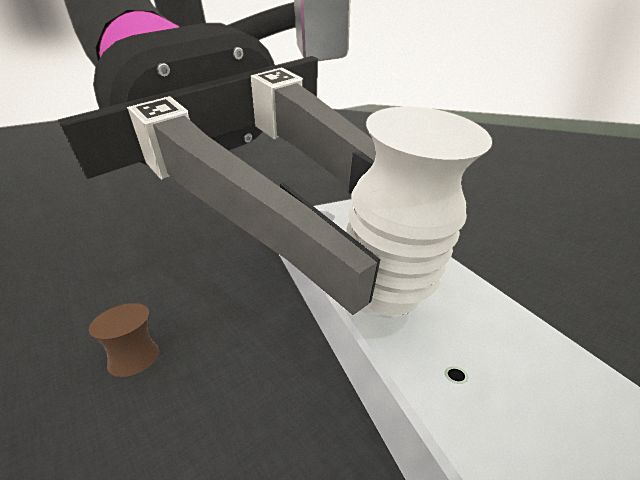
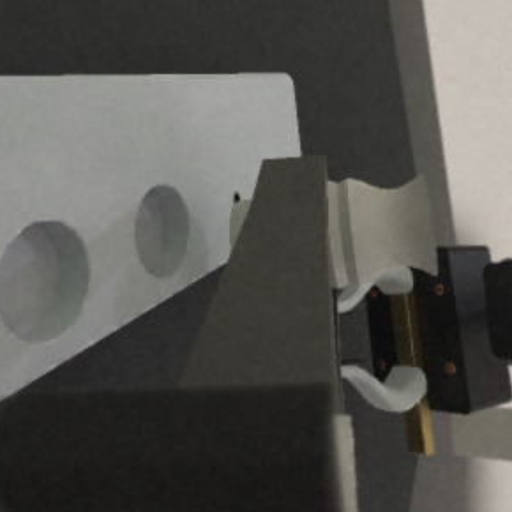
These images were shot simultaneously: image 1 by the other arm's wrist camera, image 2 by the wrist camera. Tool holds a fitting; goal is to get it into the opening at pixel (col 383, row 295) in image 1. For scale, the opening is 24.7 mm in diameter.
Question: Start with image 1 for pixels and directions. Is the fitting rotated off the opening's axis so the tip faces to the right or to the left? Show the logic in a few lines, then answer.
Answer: Tip at (385, 286)
50 mm back along its center line: (424, 139)
If it were straight, that would be at (390, 124)
The difference has a component of 33.1 px to the right
At about 4.21 px/mm, that's 33.1 / 4.21 = 7.9 mm
Its back end leans asin(7.9 / 50) = 9° that way, so its tip points to the left
=> left
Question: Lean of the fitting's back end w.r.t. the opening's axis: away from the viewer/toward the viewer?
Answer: toward
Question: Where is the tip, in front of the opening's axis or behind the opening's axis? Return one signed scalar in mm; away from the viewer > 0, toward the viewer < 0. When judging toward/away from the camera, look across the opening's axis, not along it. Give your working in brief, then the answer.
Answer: Image 1: tip at (385, 286), opening at (383, 295)
Image 2: tip at (240, 243), opening at (164, 230)
Let g be the gap along the axis, d the offset away from image 1's camera, and s the offset to the right in image 1
s ≈ 0.4 mm
In image 1 it looks 2.9 mm out along the axis: 0.82 g + 0.57 d = 2.9
In image 2 it looks 21.0 mm out along the axis: 0.82 g - 0.56 d + 0.16 s = 21.0
Solving: g = 14.6 mm, d = -16.0 mm
=> -16.0
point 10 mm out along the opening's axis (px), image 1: (384, 272)
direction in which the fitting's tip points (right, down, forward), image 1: [-0.06, 0.76, 0.65]
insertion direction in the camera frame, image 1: [0.06, 0.89, 0.45]
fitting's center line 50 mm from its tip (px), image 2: (419, 225)
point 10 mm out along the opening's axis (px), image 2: (196, 230)
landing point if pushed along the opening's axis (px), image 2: (195, 244)
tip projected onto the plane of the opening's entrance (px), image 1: (384, 323)
